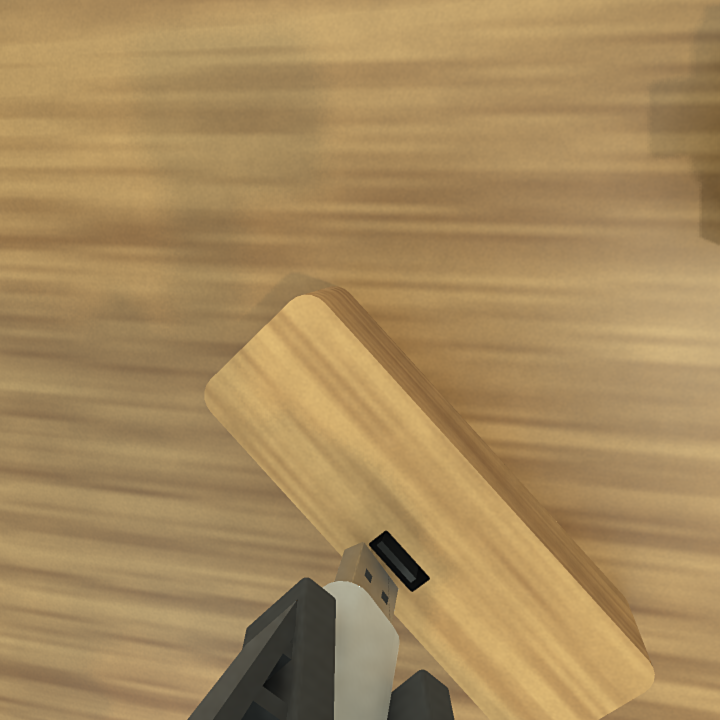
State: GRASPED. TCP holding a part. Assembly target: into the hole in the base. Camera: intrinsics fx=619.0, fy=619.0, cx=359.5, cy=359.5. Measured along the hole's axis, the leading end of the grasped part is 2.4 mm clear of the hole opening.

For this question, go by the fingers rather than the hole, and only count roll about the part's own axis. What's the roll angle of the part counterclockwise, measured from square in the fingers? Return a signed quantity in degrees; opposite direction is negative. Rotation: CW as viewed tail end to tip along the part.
-11
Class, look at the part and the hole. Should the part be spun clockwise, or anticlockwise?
anticlockwise
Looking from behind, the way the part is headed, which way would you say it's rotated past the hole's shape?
Clockwise.
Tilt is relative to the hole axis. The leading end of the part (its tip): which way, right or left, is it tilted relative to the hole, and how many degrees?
Left, 3°
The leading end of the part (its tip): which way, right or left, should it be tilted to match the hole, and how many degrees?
Right, 3°
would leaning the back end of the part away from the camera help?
no
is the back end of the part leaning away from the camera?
yes
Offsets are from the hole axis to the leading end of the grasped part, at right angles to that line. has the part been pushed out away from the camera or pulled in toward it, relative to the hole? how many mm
pushed out away from the camera, 1.9 mm
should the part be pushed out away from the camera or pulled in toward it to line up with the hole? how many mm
pulled in toward the camera, 1.9 mm
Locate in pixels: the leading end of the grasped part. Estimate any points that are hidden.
(371, 568)
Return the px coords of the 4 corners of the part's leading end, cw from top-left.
(343, 549), (363, 540), (399, 588), (379, 595)
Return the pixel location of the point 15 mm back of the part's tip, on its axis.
(355, 631)
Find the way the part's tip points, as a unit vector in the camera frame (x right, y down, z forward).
[0.19, -0.38, 0.90]
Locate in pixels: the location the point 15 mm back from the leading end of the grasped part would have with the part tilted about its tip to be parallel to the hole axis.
(354, 616)
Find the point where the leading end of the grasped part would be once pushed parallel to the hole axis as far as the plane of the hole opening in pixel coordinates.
(374, 562)
